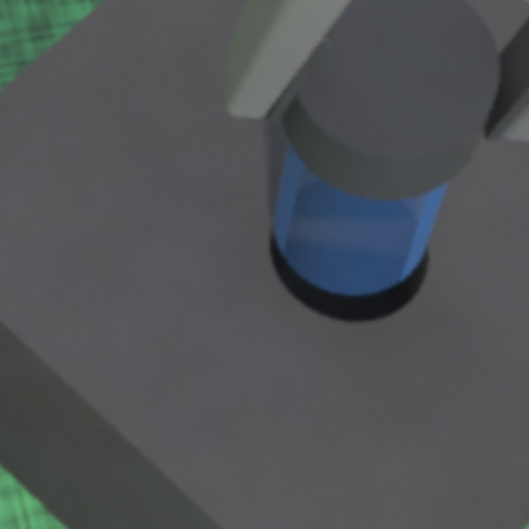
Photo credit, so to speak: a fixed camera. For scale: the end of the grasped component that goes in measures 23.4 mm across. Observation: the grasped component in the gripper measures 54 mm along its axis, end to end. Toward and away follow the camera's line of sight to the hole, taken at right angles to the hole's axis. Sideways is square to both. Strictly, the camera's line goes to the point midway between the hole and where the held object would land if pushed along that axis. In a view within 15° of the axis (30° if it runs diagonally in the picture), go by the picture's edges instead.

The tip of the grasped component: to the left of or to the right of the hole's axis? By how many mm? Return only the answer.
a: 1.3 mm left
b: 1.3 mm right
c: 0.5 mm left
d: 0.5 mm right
a

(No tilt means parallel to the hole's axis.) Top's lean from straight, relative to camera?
5° toward the camera.

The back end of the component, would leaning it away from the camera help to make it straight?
Yes

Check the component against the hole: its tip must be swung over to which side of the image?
Left

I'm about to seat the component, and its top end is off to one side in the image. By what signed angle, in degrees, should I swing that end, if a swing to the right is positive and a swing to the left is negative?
5°
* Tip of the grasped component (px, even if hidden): (350, 227)
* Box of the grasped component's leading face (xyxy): [281, 165, 419, 289]
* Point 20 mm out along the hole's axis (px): (378, 191)
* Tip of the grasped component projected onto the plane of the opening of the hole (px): (339, 247)
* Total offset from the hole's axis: 1.4 mm
